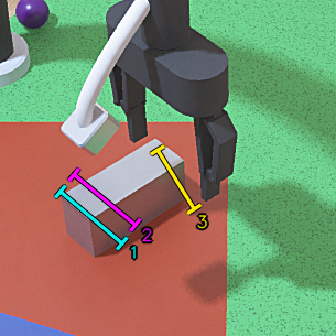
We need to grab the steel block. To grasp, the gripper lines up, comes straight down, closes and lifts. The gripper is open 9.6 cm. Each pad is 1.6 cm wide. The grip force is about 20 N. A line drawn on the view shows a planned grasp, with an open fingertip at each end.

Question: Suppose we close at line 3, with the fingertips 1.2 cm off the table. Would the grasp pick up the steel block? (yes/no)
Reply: no
